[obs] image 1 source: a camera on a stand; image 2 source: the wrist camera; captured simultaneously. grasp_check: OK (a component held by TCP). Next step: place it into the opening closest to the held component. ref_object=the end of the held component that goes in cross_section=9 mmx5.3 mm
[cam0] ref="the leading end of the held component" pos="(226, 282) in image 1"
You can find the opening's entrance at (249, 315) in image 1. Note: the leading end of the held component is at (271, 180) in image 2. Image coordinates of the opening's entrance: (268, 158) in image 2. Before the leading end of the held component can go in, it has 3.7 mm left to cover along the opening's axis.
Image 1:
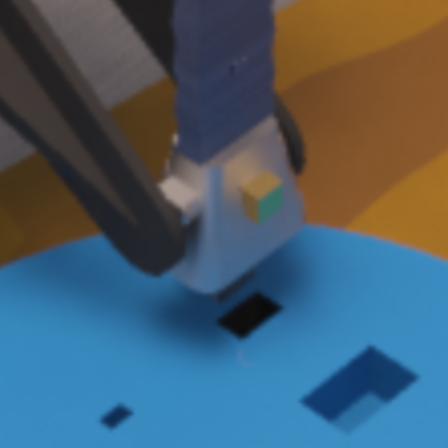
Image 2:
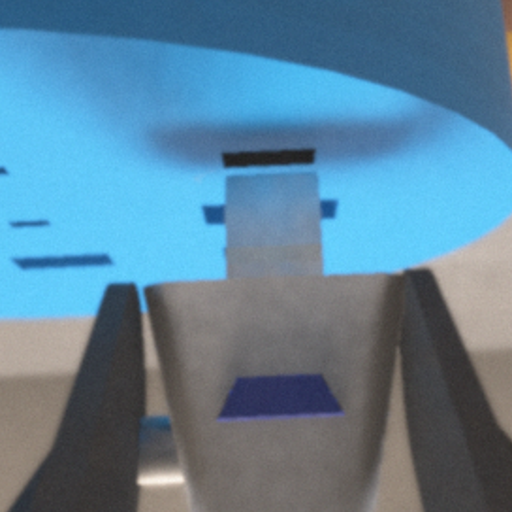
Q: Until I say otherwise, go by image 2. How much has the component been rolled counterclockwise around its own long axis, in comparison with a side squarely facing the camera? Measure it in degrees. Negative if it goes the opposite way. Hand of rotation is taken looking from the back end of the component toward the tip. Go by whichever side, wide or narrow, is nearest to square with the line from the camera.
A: 0
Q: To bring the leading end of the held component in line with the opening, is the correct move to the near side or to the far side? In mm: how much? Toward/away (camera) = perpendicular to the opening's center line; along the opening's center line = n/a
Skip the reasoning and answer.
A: 5.1 mm to the far side
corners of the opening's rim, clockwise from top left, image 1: (214, 322), (256, 289), (284, 308), (241, 341)
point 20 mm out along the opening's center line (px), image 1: (248, 221)
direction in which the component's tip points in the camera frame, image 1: [0.05, 0.66, 0.75]
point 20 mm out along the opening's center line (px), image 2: (277, 360)
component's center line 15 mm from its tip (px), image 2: (277, 339)
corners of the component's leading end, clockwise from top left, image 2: (226, 175), (315, 171), (314, 184), (229, 188)
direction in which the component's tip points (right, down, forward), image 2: [-0.04, -0.91, 0.40]
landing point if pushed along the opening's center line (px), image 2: (270, 144)
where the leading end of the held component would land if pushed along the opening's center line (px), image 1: (226, 299)
